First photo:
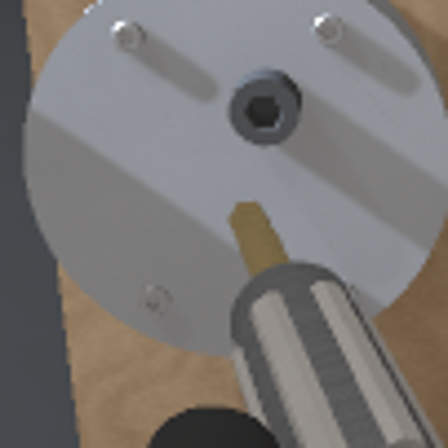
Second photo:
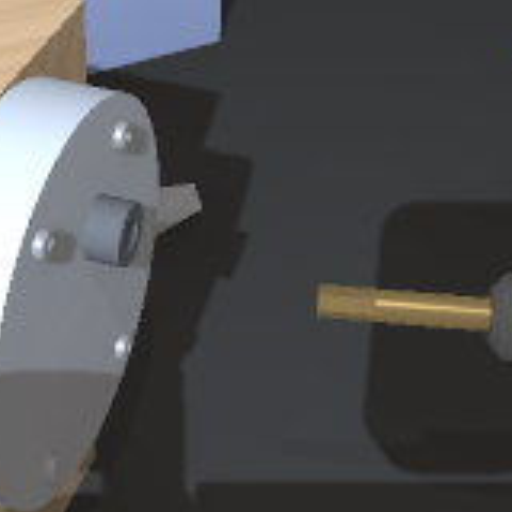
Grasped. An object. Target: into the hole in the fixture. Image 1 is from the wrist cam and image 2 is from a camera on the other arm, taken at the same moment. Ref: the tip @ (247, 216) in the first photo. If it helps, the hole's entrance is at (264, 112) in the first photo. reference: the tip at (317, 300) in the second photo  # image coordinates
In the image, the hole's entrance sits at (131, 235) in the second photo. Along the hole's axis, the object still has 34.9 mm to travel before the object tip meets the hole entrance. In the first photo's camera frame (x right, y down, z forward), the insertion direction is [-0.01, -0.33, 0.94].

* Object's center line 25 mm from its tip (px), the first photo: (279, 289)
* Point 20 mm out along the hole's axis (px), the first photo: (253, 150)
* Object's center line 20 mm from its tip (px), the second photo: (430, 309)
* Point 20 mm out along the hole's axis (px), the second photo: (237, 259)
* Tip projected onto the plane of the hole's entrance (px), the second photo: (131, 257)
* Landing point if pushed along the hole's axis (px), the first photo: (266, 141)
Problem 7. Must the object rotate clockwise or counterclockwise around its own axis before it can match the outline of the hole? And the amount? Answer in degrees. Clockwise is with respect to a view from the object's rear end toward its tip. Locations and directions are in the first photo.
Can't tell exactly from this view: probably between 5° clockwise and 26° counterclockwise. A closer look or another angle would help.
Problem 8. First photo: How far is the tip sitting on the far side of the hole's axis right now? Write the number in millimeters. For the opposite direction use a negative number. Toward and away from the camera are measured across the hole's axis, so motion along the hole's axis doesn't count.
5
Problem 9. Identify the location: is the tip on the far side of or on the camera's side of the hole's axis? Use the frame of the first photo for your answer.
Far side
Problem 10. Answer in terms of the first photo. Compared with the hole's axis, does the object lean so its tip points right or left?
Left
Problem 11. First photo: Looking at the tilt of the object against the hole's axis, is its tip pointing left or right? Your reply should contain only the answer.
Left
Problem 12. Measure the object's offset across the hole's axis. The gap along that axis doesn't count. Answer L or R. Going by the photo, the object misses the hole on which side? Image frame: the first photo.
R
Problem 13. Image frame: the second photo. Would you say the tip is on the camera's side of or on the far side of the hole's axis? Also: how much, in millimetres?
3 mm to the far side
